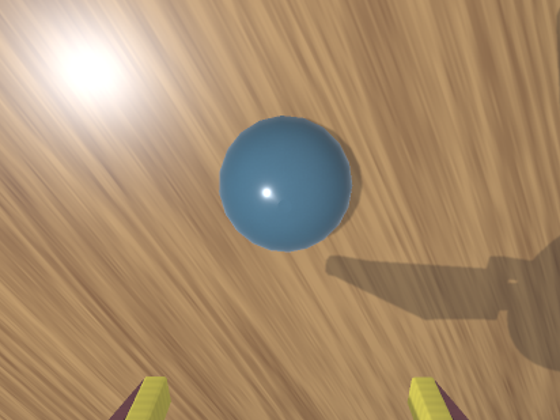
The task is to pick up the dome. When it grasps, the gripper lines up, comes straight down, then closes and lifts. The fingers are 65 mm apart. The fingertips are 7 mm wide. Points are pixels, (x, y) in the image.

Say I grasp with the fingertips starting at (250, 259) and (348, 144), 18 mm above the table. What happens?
It slips out of the fingers as they lift.
